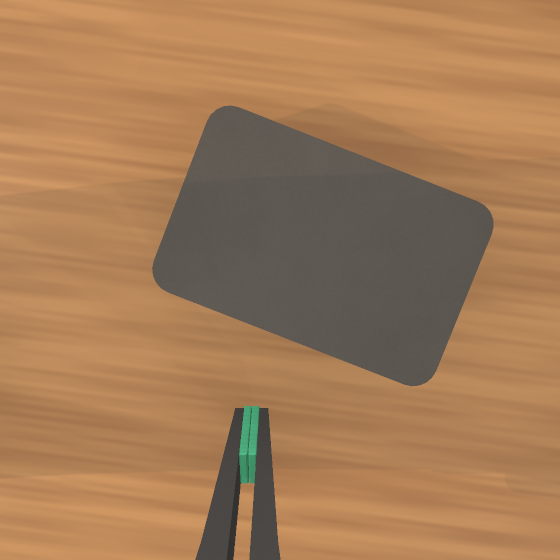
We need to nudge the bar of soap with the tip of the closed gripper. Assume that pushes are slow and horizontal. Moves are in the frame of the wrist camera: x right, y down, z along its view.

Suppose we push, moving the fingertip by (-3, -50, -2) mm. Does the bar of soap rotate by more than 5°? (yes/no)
yes

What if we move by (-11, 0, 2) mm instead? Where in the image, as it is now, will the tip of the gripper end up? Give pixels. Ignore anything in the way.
(221, 417)

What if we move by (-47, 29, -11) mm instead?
(101, 520)

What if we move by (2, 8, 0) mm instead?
(258, 444)
